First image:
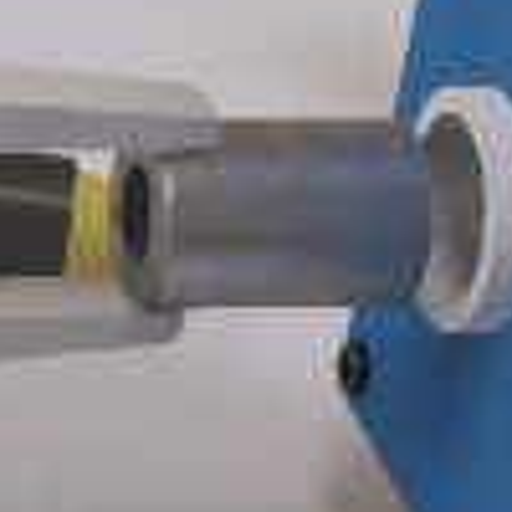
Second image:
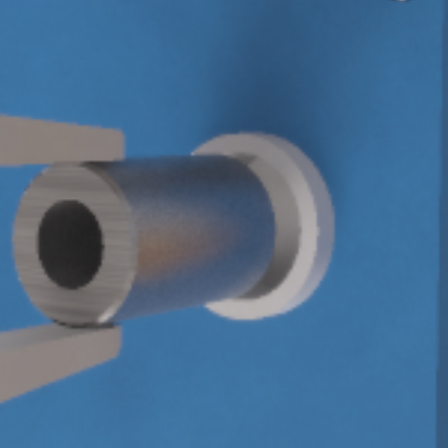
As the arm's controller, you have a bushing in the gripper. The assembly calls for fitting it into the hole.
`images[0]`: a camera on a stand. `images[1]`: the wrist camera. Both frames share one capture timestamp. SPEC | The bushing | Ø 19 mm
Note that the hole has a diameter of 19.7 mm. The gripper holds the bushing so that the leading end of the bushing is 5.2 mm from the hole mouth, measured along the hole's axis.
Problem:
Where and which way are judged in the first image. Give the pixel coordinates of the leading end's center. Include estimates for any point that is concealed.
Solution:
(397,212)

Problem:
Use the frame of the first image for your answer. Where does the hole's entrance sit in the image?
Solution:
(447,209)

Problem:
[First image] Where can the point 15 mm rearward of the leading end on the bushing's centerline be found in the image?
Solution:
(255,213)

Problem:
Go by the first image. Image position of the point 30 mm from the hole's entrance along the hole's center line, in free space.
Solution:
(162,210)

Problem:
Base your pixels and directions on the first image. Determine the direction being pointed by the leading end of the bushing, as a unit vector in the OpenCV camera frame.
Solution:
[0.98, 0.00, 0.18]

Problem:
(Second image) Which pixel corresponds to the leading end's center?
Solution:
(215,226)

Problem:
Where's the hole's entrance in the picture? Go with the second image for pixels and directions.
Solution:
(238,226)

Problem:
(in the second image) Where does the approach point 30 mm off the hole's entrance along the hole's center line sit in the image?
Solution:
(86,245)

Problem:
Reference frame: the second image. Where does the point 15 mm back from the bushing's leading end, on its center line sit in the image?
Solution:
(140,235)

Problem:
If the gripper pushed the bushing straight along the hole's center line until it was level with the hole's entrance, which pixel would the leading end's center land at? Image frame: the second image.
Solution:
(238,224)

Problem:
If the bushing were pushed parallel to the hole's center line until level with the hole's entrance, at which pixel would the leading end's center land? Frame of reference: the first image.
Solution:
(447,212)
